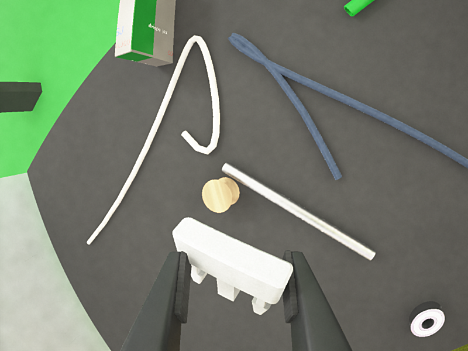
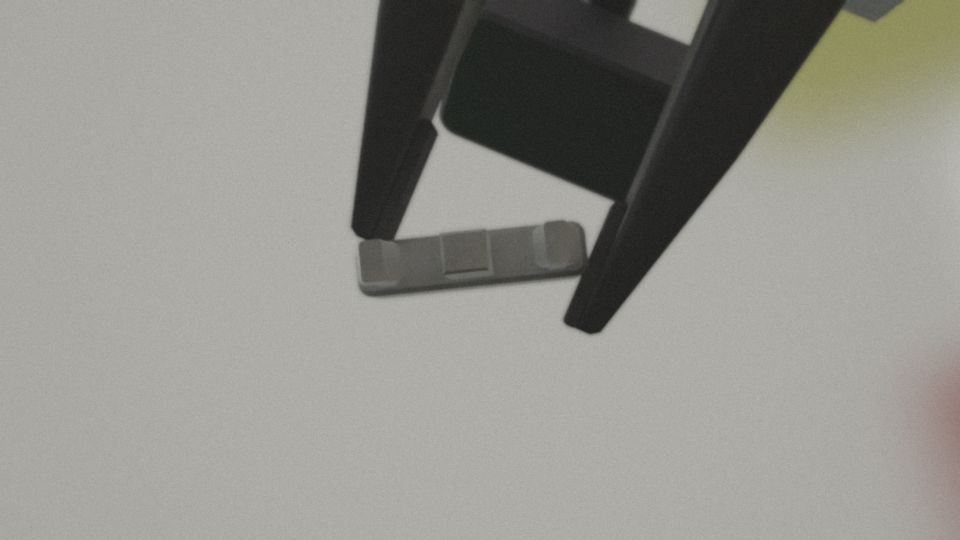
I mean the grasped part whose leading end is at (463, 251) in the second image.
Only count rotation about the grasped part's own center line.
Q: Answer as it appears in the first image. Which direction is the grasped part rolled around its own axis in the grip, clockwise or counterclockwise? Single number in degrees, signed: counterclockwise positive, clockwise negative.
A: -29
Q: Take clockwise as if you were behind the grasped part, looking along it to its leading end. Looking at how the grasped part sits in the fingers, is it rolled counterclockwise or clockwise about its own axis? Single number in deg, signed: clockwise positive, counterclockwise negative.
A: +29
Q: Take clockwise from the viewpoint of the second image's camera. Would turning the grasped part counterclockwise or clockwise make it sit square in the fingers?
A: clockwise
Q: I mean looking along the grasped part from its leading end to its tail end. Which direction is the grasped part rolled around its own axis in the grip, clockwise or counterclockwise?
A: counterclockwise
